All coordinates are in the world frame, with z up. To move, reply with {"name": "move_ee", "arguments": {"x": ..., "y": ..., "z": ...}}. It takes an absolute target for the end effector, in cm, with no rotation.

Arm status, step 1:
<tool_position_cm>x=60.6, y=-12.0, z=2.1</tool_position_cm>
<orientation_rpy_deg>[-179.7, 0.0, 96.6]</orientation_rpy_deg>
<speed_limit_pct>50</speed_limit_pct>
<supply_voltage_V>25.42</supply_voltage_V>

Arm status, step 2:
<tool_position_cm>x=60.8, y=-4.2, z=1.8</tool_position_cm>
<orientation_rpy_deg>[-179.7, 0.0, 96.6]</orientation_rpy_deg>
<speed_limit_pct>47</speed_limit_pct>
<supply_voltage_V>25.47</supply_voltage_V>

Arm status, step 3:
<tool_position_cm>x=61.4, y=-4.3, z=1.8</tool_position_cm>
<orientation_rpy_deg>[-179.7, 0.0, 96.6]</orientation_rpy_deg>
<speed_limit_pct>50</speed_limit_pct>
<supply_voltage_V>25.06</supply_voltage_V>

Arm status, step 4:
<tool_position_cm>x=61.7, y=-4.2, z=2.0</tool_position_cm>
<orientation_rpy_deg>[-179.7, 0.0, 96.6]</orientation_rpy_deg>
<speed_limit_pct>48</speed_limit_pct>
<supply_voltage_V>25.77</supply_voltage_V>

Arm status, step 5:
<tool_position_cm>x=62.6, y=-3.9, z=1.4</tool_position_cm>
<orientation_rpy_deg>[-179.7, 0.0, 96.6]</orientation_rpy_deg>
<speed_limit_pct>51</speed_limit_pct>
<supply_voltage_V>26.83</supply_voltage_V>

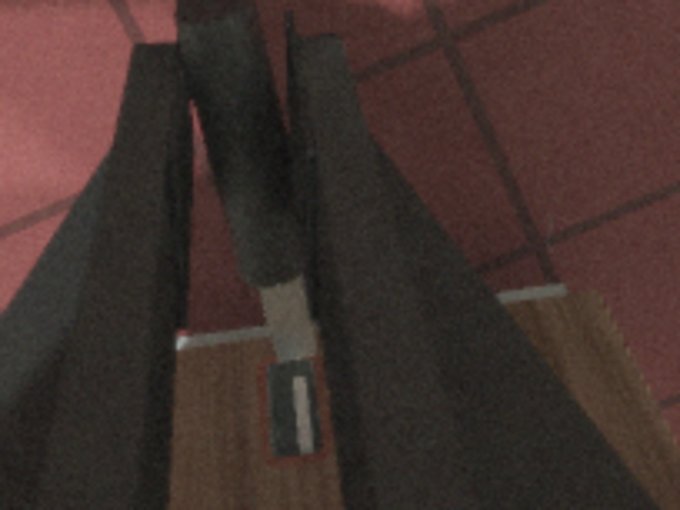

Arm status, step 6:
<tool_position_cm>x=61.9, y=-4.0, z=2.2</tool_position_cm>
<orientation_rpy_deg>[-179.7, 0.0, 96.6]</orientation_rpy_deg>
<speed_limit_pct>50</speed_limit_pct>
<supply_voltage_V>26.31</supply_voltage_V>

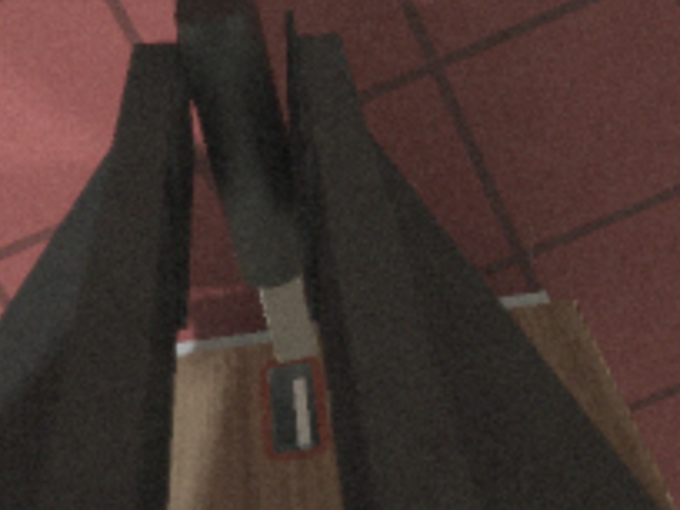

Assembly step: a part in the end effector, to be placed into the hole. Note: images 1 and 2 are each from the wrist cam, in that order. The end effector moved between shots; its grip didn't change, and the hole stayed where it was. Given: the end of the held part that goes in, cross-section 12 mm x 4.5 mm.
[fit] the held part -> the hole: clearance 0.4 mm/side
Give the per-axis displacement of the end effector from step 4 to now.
x=0.2, y=0.2, z=0.2

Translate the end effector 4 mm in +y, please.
{"name": "move_ee", "arguments": {"x": 61.9, "y": -3.6, "z": 2.2}}
